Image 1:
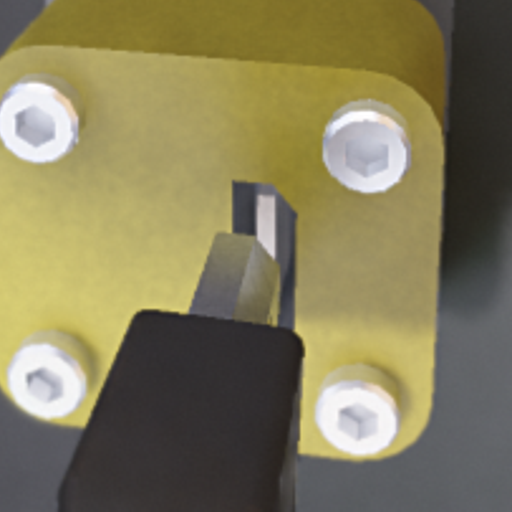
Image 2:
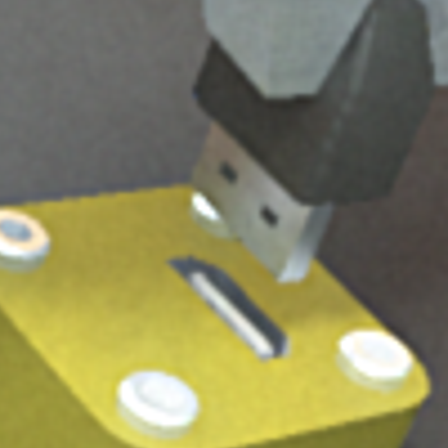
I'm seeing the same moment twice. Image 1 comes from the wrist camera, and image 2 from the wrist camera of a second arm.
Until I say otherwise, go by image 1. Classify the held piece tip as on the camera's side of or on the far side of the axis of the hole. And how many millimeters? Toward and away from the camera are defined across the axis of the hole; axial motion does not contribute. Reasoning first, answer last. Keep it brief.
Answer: Image 1: leading end at (245, 323), hole at (264, 268)
Image 2: leading end at (252, 232), hole at (233, 305)
Let g be the gap along the axis, d the offset away from image 1's camera, and s the offset to the right in image 1
s ≈ -0.3 mm
In image 1 it looks 3.5 mm out along the axis: 0.64 g + 0.77 d = 3.5
In image 2 it looks 6.4 mm out along the axis: 0.85 g - 0.42 d + 0.32 s = 6.4
Solving: g = 7.0 mm, d = -1.3 mm
Answer: camera's side, 1.3 mm
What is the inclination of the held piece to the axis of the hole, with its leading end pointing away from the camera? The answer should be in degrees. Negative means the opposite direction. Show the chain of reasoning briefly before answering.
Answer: Leading end at (245, 323)
10 mm back along its center line: (210, 451)
If it were straight, that would be at (210, 451)
The difference has a component of 0.0 px towards the camera
At about 14.08 px/mm, that's 0.0 / 14.08 = 0.0 mm
Its rear end leans asin(0.0 / 10) = 0° that way
Answer: 0
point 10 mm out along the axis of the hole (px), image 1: (235, 374)
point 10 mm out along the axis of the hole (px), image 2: (272, 214)
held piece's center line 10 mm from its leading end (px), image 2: (291, 137)
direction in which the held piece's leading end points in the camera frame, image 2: [-0.33, 0.87, 0.37]
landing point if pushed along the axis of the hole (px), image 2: (225, 296)
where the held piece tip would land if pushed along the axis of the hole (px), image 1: (264, 253)
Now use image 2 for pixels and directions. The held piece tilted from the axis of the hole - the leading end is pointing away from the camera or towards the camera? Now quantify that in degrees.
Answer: 0°
